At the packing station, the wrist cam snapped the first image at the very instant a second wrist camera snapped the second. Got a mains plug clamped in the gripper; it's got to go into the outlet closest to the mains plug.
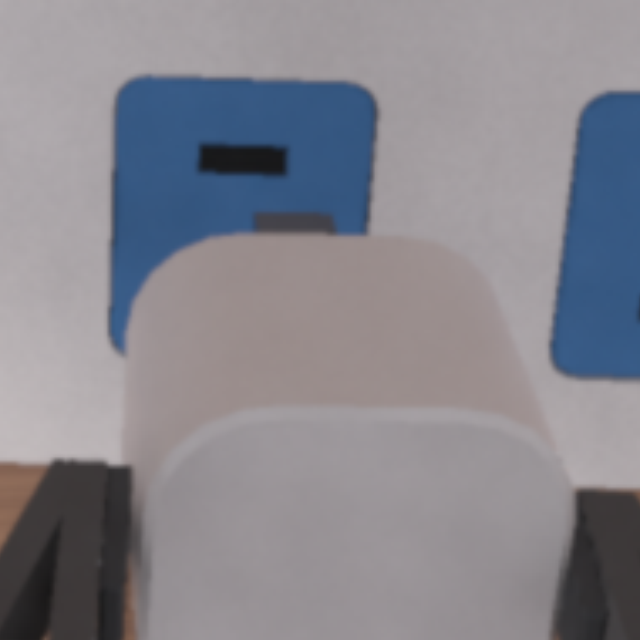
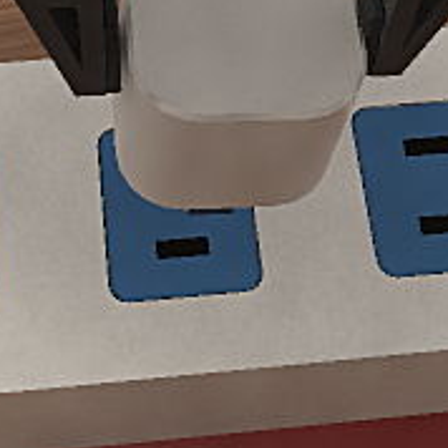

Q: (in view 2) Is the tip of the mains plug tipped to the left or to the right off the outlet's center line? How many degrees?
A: 5 degrees left
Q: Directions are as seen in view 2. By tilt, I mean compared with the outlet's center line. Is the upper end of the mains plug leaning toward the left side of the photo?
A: No
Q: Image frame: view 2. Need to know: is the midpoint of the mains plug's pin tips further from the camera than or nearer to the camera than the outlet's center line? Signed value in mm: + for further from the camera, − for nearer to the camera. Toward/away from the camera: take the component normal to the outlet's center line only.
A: 0.9
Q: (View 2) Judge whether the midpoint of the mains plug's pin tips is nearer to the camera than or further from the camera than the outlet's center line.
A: further
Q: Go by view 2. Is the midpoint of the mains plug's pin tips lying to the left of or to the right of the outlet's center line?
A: right
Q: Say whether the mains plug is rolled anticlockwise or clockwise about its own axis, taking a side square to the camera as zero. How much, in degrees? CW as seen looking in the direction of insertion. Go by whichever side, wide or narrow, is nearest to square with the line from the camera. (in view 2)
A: 19 degrees anticlockwise
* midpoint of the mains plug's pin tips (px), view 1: (285, 288)
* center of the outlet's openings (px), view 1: (239, 226)
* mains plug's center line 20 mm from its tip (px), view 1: (314, 414)
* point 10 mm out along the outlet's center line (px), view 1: (240, 279)
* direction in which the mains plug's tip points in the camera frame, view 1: [-0.01, -0.46, 0.89]
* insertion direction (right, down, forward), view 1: [0.07, -0.46, 0.89]
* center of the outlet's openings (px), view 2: (178, 207)
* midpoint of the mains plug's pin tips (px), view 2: (204, 168)
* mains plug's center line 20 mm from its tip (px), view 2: (222, 102)
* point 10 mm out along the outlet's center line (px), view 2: (179, 178)
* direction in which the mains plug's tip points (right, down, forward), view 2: [-0.10, 0.54, 0.84]
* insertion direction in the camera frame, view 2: [-0.02, 0.54, 0.84]
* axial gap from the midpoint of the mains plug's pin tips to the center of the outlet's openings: 12.0 mm
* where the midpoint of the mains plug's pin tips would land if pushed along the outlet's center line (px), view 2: (202, 202)
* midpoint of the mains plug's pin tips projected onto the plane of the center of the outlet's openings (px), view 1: (281, 224)
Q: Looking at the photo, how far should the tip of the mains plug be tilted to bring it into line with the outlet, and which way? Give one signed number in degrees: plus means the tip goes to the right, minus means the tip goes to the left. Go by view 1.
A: 4°
